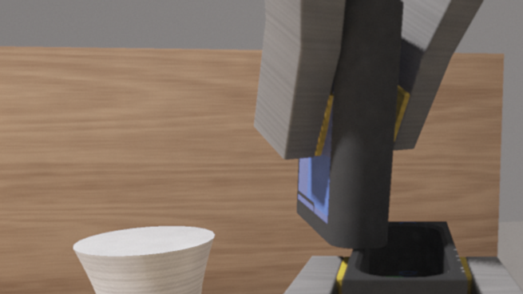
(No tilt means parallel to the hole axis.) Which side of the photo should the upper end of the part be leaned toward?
The left.

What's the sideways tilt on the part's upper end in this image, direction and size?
Right, 4°

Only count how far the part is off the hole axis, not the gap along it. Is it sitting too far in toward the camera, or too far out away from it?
Too far out away from it

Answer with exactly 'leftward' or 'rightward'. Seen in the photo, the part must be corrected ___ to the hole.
rightward
